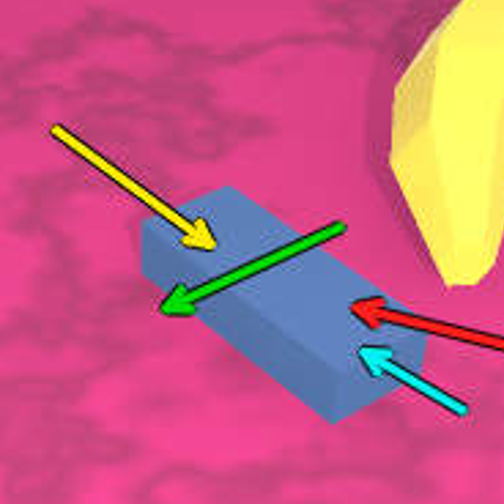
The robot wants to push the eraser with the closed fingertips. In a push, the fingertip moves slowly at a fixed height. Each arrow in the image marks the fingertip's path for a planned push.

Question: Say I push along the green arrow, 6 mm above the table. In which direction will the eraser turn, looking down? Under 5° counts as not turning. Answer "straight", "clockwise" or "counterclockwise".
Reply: counterclockwise
